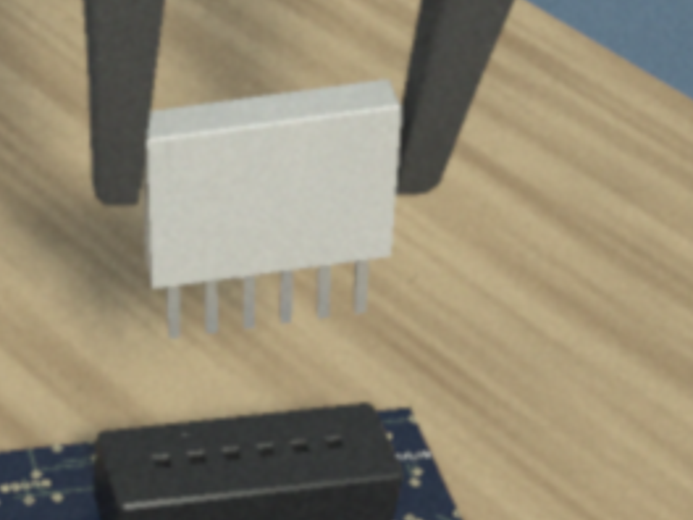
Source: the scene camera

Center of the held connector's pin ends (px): (266, 322)
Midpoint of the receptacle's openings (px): (249, 451)
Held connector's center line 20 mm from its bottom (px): (268, 205)
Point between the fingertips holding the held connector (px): (264, 192)
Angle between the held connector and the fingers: 7.0 deg
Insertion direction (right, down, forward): [0.00, 0.70, 0.71]
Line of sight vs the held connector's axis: 48.5 deg
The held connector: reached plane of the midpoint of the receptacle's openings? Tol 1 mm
No
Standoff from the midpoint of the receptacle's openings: 24.0 mm
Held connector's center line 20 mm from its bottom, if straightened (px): (282, 202)
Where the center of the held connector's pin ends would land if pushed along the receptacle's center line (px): (248, 451)
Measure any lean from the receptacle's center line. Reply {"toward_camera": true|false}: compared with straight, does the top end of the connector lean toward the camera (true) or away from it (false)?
{"toward_camera": true}
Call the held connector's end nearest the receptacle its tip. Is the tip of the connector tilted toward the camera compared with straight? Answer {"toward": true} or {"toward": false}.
{"toward": false}
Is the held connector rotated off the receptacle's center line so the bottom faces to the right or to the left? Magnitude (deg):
5.2 deg right
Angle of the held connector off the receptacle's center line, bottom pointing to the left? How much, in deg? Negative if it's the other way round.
-5.2
